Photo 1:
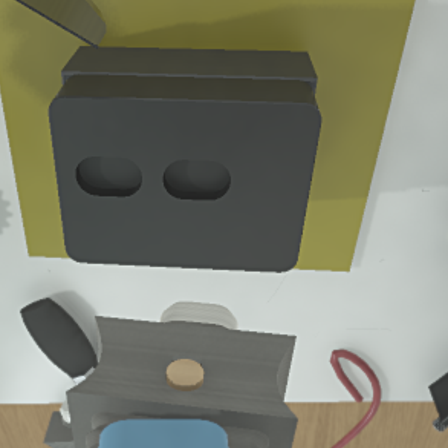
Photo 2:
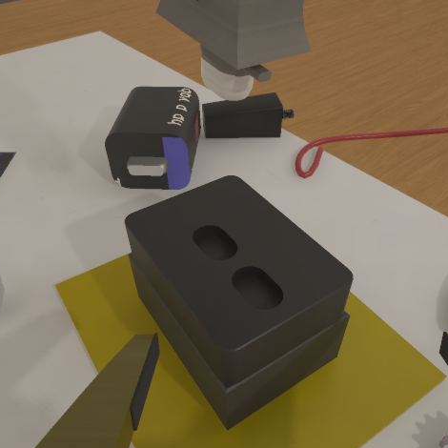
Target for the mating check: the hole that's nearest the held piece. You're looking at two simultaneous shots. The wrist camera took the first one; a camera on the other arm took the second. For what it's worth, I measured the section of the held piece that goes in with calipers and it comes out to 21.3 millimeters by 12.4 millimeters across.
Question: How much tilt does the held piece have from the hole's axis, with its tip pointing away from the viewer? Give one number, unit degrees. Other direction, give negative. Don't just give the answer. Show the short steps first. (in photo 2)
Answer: Tip at (225,88)
20 mm back along its center line: (228,25)
If it were straight, that would be at (224,24)
The difference has a component of 0.9 px toward the viewer
At about 1.05 px/mm, that's 0.9 / 1.05 = 0.9 mm
Its rear end leans asin(0.9 / 20) = 3° that way, so its tip points away from the viewer
Answer: 3

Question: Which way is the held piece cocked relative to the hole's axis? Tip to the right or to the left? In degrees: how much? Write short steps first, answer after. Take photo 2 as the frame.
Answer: Tip at (225,88)
20 mm back along its center line: (228,25)
If it were straight, that would be at (224,24)
The difference has a component of 3.9 px to the right
At about 3.25 px/mm, that's 3.9 / 3.25 = 1.2 mm
Its rear end leans asin(1.2 / 20) = 3° that way, so its tip points to the left
Answer: 3° left

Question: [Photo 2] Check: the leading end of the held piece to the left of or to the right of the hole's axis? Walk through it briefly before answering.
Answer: Tip at (225,88), hole at (214,242)
Gap along the axis ≈ 64.1 mm
Pushed straight in, it lands at (228,228)
Its miss has a component of 13.9 px to the right
Scale that way ≈ 2.27 px/mm
Offset = 13.9 / 2.27 = 6.1 mm
Answer: right

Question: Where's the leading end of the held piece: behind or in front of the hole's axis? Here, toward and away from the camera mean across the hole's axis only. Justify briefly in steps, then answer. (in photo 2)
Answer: Photo 2: tip at (225,88), hole at (214,242)
Photo 1: tip at (200,317), hole at (196,180)
Let g be the gap along the axis, d the offset away from photo 2's camera, and s the offset to the right in photo 2
s ≈ 6.1 mm
In photo 2 it looks 52.3 mm out along the axis: 0.73 g + 0.69 d - 0.02 s = 52.3
In photo 1 it looks 4.6 mm across the axis (right is positive): 0.88 d - 0.48 s = 4.6
Solving: g = 63.7 mm, d = 8.6 mm
Answer: behind
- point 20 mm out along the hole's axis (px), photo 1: (193,208)
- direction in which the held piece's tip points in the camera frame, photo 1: [0.16, -0.65, 0.75]
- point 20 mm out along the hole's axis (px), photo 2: (213,205)
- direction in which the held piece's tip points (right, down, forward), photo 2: [-0.05, 0.68, 0.73]
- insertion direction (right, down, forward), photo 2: [0.01, 0.71, 0.70]
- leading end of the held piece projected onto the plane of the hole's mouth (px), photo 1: (207,206)

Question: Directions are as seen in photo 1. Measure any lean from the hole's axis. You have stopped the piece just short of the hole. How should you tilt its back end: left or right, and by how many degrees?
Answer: Right, 4°

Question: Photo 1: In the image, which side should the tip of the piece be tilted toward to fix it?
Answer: Left

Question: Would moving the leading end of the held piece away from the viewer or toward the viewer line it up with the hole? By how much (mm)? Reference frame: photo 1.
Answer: 9.6 mm toward

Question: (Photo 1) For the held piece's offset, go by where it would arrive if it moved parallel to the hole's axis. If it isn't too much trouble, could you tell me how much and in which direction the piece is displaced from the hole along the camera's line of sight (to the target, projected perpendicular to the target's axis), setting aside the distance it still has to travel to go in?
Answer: 9.6 mm away from the camera
